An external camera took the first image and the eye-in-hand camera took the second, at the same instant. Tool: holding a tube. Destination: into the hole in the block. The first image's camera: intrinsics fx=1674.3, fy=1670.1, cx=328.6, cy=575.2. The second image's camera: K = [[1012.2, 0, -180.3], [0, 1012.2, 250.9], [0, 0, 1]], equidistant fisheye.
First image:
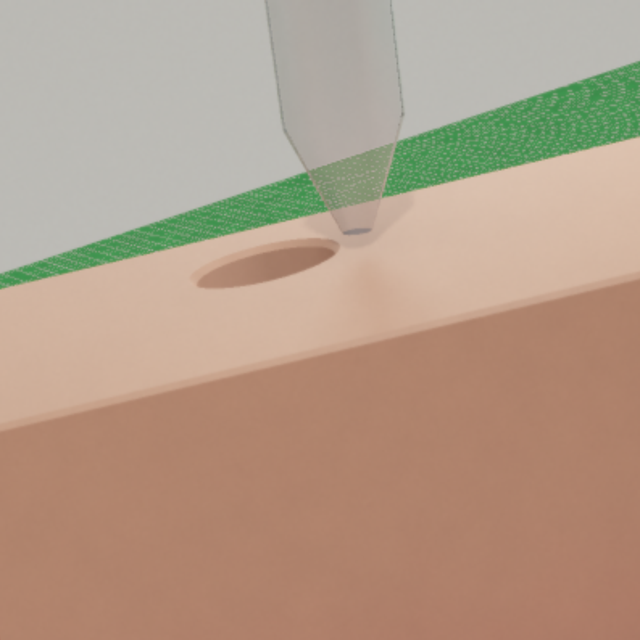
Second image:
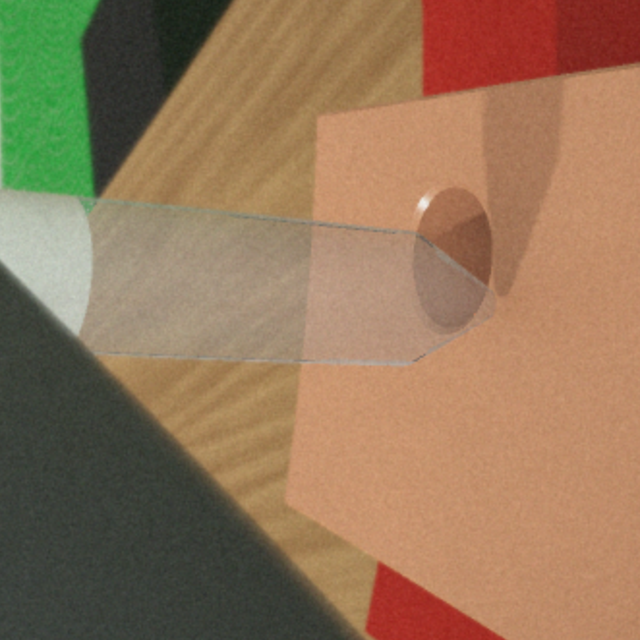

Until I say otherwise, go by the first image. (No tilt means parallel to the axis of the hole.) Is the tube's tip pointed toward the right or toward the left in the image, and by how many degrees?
Toward the left, 5°

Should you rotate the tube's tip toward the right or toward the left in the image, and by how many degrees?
Toward the right, 5°

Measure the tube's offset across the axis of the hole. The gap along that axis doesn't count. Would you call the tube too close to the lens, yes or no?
Yes

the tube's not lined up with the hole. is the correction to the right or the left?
to the left
